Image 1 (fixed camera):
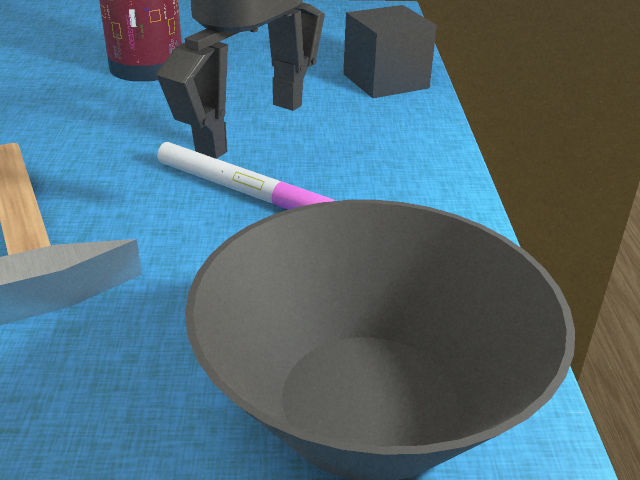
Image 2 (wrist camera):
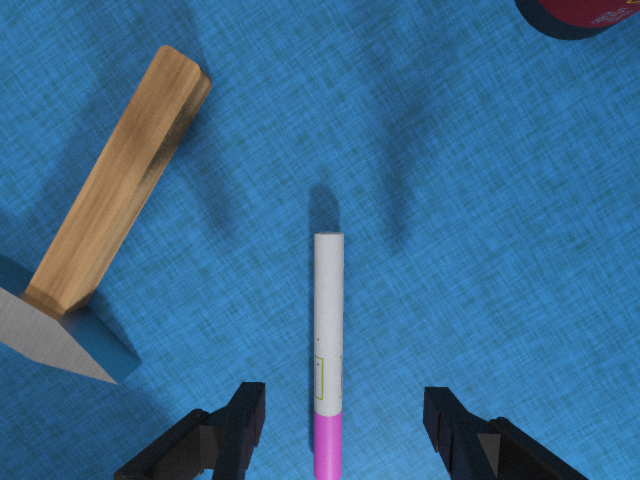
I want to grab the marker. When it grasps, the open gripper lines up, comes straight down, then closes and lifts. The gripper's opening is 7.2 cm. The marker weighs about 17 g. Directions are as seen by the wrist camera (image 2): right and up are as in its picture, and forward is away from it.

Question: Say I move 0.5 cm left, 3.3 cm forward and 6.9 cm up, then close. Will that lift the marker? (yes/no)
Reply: yes
